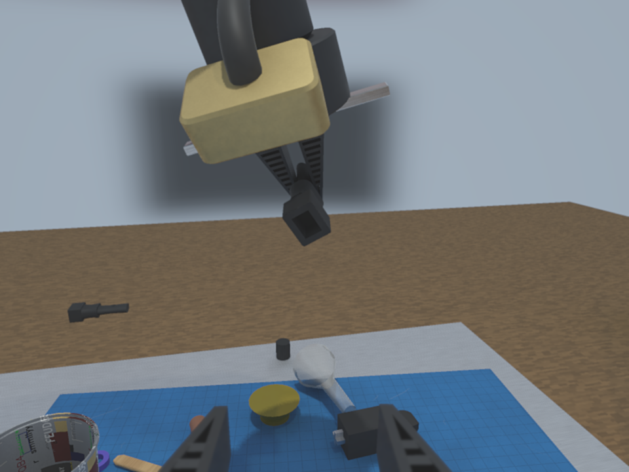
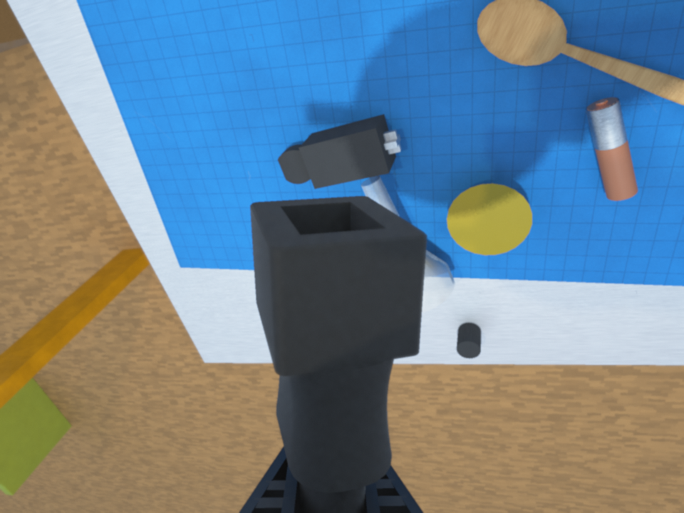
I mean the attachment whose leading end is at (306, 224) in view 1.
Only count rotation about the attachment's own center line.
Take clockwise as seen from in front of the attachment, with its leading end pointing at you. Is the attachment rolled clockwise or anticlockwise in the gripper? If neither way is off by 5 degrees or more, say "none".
Anticlockwise
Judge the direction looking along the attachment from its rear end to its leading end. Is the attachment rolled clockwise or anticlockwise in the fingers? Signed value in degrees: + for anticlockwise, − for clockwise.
-15
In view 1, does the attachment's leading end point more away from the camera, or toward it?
Toward
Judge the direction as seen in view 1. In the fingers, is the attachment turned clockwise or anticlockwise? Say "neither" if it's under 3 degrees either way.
Anticlockwise
